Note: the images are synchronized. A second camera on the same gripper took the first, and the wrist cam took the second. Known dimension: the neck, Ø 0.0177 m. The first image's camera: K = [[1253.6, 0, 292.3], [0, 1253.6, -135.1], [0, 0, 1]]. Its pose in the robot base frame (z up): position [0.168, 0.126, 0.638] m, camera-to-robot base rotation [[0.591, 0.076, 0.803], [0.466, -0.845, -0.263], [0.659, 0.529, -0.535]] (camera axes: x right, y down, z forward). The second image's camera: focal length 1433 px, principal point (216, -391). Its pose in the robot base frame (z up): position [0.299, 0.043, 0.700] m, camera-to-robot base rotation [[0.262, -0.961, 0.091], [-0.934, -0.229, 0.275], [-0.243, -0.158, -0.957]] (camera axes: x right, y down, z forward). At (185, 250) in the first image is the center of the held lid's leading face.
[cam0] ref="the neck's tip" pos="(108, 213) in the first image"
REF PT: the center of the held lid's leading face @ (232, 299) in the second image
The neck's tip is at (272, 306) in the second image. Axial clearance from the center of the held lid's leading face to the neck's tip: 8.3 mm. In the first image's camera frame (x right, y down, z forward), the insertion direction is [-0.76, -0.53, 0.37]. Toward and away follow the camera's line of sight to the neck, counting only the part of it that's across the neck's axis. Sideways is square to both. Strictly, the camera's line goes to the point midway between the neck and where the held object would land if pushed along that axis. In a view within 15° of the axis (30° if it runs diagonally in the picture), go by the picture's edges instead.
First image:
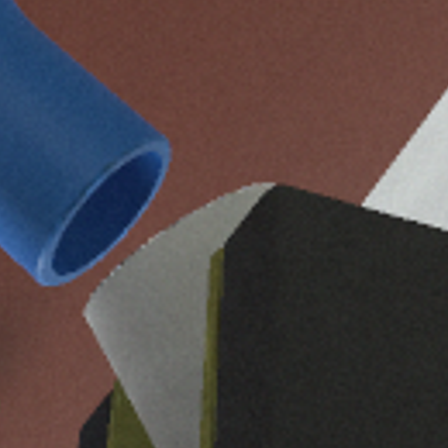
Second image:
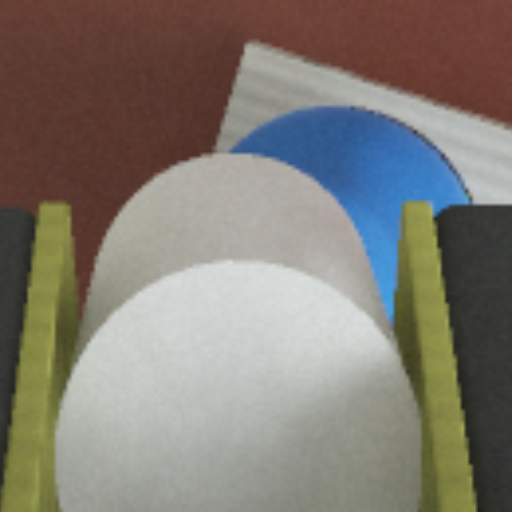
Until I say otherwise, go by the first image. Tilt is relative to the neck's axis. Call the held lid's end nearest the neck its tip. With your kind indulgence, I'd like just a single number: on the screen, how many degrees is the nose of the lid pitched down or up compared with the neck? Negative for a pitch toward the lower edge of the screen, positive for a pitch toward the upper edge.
+17°

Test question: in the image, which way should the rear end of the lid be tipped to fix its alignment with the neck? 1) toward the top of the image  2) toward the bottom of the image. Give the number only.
1
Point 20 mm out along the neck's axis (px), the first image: (265, 355)
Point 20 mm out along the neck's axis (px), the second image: (227, 340)
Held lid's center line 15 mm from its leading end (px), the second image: (236, 379)
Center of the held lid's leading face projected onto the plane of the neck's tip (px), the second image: (251, 287)
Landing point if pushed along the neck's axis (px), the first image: (122, 194)

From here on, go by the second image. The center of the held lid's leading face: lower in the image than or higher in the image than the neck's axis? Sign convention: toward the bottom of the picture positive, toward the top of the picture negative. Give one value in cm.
-0.13

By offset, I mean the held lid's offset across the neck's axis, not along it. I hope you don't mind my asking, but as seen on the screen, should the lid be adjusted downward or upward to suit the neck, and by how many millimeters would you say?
Downward, 1.3 mm

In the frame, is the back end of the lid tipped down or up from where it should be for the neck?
down
